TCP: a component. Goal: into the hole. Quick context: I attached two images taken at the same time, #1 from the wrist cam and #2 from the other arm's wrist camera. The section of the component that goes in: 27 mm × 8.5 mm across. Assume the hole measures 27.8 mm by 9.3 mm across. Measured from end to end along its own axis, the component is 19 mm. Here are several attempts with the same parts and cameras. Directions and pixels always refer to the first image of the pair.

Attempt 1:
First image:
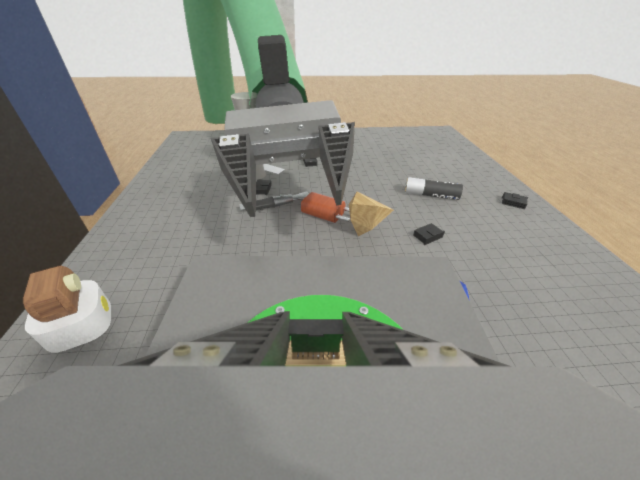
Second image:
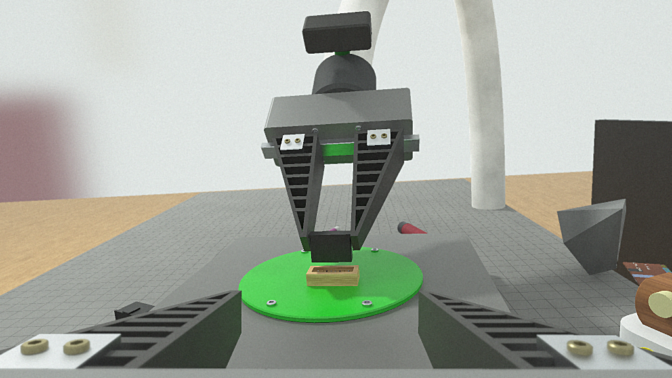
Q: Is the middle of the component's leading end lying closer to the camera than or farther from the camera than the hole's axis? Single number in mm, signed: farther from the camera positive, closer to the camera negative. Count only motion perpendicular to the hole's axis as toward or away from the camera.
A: 0.0

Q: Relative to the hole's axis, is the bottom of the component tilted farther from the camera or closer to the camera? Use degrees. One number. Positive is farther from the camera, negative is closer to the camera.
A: 0

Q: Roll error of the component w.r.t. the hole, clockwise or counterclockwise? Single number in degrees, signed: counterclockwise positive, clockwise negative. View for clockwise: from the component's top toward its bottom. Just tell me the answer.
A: 0

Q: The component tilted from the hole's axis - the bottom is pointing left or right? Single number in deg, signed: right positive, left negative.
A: 0

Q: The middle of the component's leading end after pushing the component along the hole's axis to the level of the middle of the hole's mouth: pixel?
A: [315, 351]

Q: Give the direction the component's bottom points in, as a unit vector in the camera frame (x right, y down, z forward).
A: [-0.01, 0.77, 0.64]

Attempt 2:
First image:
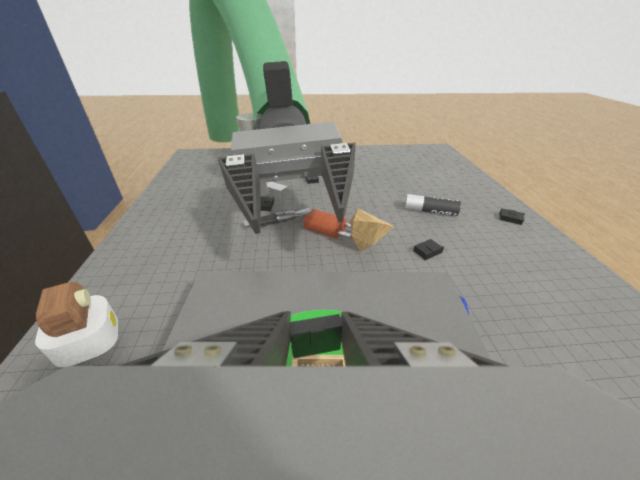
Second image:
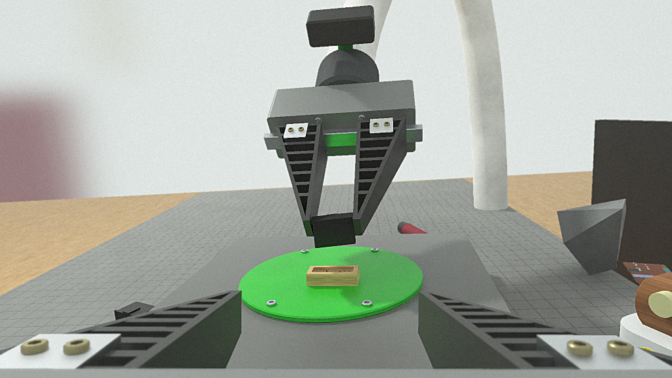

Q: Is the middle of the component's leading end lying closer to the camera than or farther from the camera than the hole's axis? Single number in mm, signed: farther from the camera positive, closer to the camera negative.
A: -0.1

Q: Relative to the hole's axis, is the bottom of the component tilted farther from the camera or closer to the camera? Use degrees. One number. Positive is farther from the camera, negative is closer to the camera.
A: -7

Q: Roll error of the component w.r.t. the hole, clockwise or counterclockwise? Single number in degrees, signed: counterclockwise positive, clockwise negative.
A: +13

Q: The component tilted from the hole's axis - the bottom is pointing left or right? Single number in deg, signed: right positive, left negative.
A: 0

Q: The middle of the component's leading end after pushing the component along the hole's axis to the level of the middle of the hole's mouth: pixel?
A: [315, 366]

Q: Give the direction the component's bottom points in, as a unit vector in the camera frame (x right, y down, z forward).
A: [-0.01, 0.87, 0.50]
